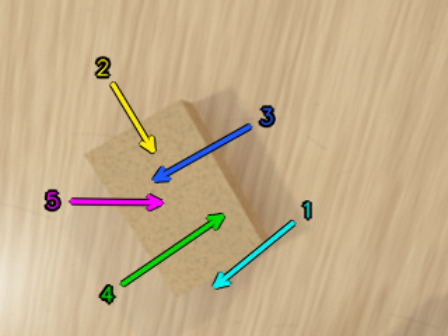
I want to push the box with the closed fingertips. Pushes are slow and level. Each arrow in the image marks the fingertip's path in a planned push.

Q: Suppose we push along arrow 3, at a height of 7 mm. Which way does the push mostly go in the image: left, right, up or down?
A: left

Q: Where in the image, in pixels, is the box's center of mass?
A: (184, 201)

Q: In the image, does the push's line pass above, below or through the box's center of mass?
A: Above it

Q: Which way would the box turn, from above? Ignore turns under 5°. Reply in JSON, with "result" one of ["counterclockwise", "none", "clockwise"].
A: {"result": "counterclockwise"}
